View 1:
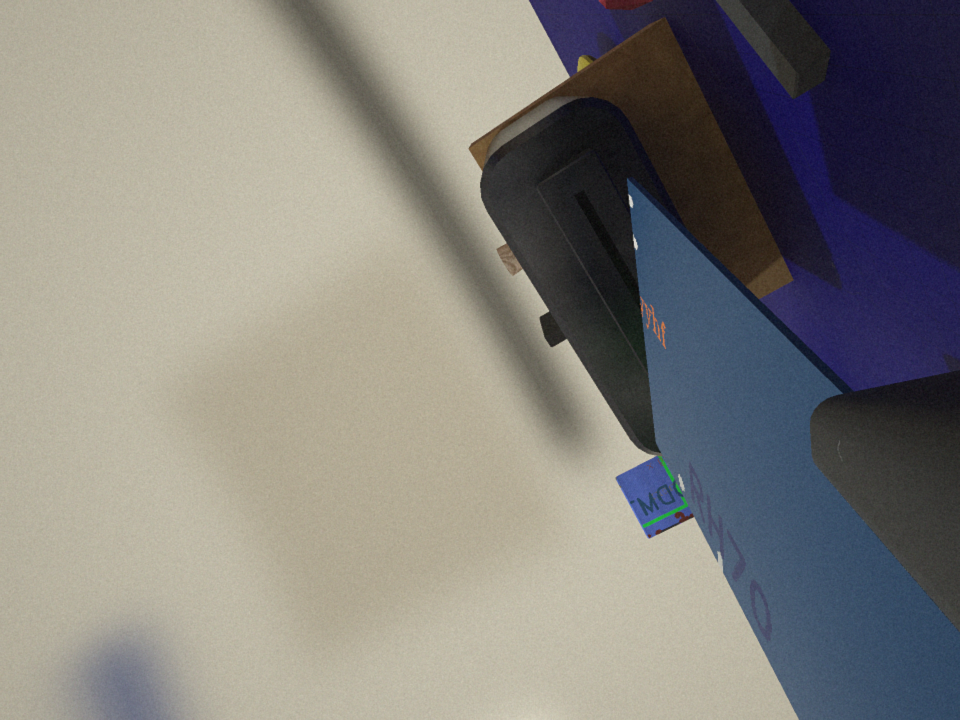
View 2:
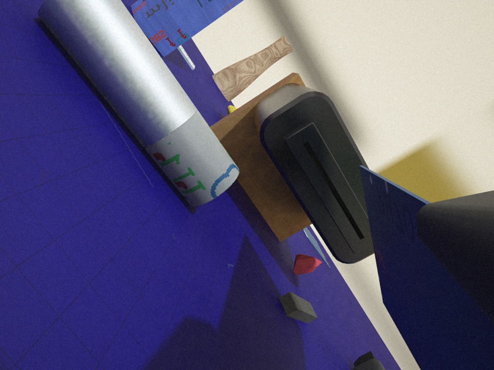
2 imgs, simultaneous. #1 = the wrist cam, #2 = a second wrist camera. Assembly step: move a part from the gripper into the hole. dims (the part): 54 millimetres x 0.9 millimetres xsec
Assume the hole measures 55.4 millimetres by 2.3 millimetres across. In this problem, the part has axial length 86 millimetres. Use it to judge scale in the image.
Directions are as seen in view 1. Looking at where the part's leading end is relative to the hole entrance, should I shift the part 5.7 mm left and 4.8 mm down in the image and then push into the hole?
No. That move goes the wrong way. Tilt the part's tail end 7 deg left and 9 deg up in the image, pivoting on its tip. Twist it 20 deg counterclockwise, as seen from its tail end. Shift the part 5.7 mm right and 4.8 mm down in the image. Then push it straight in.
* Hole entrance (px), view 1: [640, 299]
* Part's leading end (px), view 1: [645, 324]
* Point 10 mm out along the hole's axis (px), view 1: [649, 313]
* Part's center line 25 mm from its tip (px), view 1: [697, 404]
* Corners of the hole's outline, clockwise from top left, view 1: [574, 196], [583, 190], [699, 392], [690, 397]
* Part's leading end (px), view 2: [372, 236]
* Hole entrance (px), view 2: [335, 193]
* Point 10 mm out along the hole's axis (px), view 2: [341, 201]
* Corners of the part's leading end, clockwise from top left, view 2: [359, 169], [362, 168], [384, 298], [382, 299]
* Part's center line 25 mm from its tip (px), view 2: [393, 262]
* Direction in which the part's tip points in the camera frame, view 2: [0.09, -0.18, 0.98]
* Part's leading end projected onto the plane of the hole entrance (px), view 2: [346, 202]
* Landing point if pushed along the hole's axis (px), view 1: [616, 278]
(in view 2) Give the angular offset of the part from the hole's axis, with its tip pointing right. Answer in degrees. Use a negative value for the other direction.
+7
